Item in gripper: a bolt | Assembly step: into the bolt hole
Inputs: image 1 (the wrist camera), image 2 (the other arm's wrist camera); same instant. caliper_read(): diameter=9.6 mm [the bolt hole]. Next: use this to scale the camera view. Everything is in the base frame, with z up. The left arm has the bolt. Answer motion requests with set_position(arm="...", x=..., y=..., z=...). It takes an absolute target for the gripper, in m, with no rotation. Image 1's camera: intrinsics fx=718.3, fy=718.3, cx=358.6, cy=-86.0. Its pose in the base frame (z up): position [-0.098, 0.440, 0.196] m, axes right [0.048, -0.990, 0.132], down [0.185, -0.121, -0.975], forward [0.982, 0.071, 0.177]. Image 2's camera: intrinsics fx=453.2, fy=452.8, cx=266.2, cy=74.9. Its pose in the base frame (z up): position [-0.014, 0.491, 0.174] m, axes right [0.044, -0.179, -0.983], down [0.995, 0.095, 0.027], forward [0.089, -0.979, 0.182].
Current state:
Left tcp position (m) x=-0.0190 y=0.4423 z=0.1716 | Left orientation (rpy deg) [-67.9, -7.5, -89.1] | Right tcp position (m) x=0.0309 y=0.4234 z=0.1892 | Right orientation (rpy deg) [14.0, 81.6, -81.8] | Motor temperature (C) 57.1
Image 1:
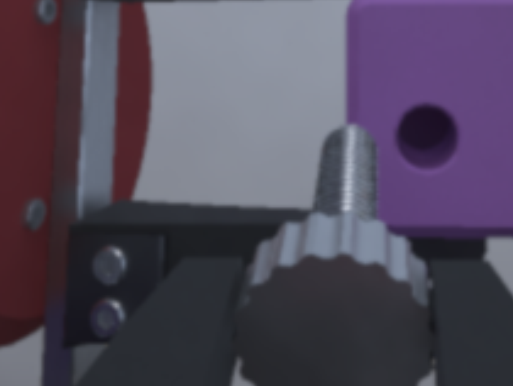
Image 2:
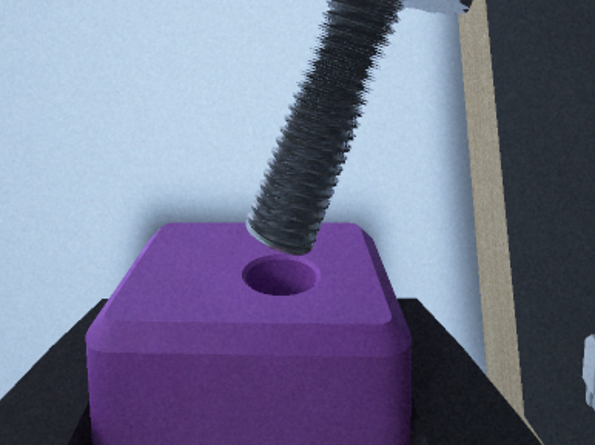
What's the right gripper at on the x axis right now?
0.0309
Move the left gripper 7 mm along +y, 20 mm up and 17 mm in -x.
set_position(arm="left", x=-0.0360, y=0.4493, z=0.1916)
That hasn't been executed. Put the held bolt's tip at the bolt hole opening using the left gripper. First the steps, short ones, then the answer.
Now at x=-0.0190 y=0.4423 z=0.1716
Move by x=0.0104 y=-0.0112 z=0.0018
x: -0.0190 + 0.0104 = -0.0086
y: 0.4423 - 0.0112 = 0.4311
z: 0.1716 + 0.0018 = 0.1734
So: set_position(arm="left", x=-0.0086, y=0.4311, z=0.1734)
